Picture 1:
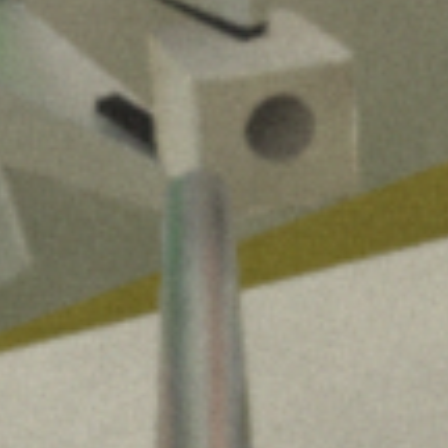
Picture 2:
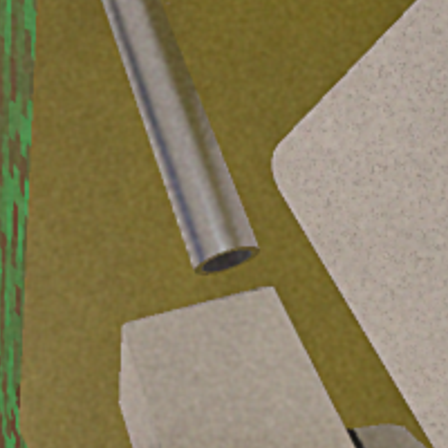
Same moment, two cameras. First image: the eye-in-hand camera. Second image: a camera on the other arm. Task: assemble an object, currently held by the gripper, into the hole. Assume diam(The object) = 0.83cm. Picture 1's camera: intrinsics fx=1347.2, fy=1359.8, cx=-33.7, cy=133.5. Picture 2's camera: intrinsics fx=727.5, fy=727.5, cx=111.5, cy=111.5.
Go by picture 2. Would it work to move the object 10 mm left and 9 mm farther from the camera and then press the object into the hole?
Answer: No. Tilt the object's back end 4° left and 13° farther from the camera, pivoting on its tip. Then make that move, and guide it straight in.
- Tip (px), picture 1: (197, 201)
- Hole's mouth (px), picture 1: (280, 128)
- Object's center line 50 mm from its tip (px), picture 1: (203, 421)
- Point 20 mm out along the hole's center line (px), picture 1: (334, 183)
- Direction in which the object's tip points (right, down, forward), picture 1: [0.15, -0.34, 0.93]
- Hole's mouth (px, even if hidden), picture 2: (178, 348)
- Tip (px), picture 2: (226, 261)
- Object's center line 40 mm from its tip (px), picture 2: (135, 11)
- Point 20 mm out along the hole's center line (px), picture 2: (132, 224)
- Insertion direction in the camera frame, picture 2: [0.28, 0.68, -0.68]
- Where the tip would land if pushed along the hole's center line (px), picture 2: (238, 285)
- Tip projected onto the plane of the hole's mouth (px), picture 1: (190, 191)
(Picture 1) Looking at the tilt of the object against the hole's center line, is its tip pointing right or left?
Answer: Right
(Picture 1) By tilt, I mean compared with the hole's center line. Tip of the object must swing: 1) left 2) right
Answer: 1
